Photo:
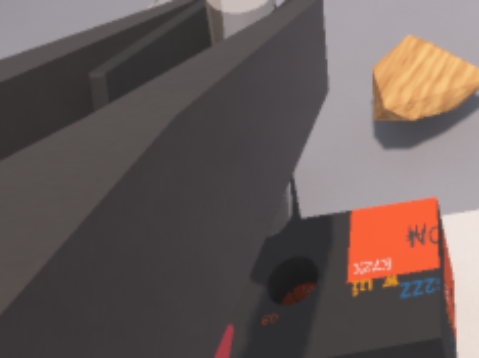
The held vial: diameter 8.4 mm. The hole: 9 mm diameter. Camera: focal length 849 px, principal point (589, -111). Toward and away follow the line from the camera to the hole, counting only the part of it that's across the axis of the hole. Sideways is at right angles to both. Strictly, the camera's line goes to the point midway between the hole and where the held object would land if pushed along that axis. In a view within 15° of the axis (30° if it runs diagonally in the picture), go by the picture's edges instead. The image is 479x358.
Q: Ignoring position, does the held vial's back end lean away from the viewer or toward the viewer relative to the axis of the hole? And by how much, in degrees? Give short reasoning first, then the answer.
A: Bottom at (265, 216)
50 mm back along its center line: (241, 6)
If it were straight, that would be at (171, 0)
The difference has a component of 26.5 px toward the viewer
At about 4.9 px/mm, that's 26.5 / 4.9 = 5.4 mm
Its back end leans asin(5.4 / 50) = 6° that way, so its bottom points away from the viewer
Final answer: toward, 6°
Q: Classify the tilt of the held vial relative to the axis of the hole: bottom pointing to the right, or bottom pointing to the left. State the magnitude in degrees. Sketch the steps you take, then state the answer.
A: Bottom at (265, 216)
50 mm back along its center line: (241, 6)
If it were straight, that would be at (171, 0)
The difference has a component of 61.2 px to the right
At about 8.45 px/mm, that's 61.2 / 8.45 = 7.2 mm
Its back end leans asin(7.2 / 50) = 8° that way, so its bottom points to the left
Final answer: left, 8°
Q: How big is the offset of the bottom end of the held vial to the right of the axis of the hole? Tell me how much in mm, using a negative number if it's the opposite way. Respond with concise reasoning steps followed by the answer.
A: Bottom at (265, 216), hole at (292, 279)
Gap along the axis ≈ 19.9 mm
Pushed straight in, it lands at (292, 278)
Its miss has a component of 0.9 px to the right
Scale that way ≈ 6.25 px/mm
Offset = 0.9 / 6.25 = 0.1 mm
Final answer: 0.1
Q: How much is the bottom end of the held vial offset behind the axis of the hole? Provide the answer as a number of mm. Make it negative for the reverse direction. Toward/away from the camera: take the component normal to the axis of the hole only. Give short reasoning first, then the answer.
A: Bottom at (265, 216), hole at (292, 279)
Gap along the axis ≈ 19.9 mm
Pushed straight in, it lands at (292, 278)
Its miss has a component of 0.9 px away from the viewer
Scale that way ≈ 4.78 px/mm
Offset = 0.9 / 4.78 = 0.2 mm
Final answer: 0.2
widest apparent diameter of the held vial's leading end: 50 px
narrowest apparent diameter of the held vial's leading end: 39 px
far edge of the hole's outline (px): (284, 260)
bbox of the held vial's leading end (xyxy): [241, 196, 289, 237]
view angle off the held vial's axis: 32°
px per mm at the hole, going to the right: 6.3
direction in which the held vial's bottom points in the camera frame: [-0.17, 0.78, 0.60]
